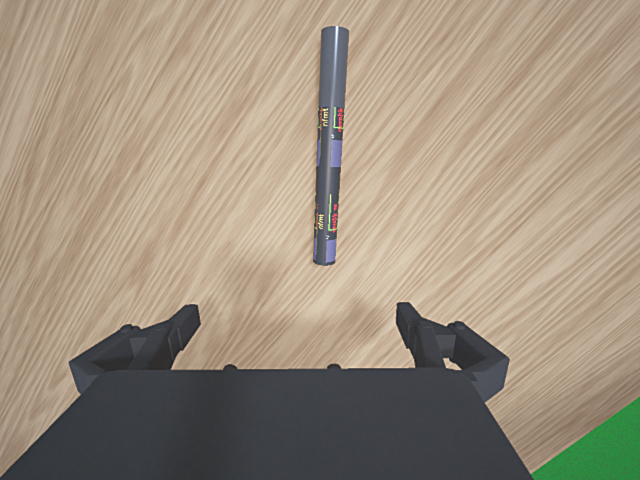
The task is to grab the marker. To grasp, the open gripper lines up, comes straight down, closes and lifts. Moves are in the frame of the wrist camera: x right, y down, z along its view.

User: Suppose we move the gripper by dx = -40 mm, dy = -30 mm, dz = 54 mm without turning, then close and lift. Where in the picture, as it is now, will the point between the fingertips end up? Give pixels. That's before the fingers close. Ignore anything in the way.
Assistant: [247, 252]

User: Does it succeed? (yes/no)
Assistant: no
